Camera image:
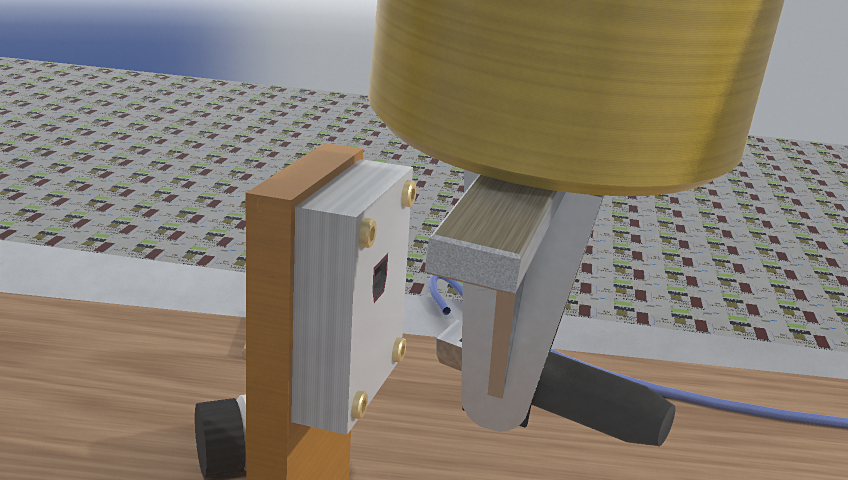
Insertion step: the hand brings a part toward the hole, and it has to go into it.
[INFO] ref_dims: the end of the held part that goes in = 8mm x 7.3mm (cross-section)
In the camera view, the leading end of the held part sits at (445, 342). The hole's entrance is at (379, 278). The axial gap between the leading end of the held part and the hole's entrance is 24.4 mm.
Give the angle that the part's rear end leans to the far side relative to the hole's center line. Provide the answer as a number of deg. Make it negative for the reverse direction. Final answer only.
-14.7
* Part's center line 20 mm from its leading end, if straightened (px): (537, 360)
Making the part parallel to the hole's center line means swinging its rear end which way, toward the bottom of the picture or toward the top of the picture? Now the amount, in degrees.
8.2 degrees up
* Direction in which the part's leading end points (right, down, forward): [-0.83, -0.27, 0.49]
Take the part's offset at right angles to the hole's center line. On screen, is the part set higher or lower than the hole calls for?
lower
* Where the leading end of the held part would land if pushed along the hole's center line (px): (339, 321)
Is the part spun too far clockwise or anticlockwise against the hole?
anticlockwise
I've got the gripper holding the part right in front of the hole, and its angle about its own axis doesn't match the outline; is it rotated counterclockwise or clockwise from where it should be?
It's rotated 10.4° counterclockwise from where it should be.
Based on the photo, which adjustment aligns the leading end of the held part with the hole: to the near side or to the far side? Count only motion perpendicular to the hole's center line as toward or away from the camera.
Far side
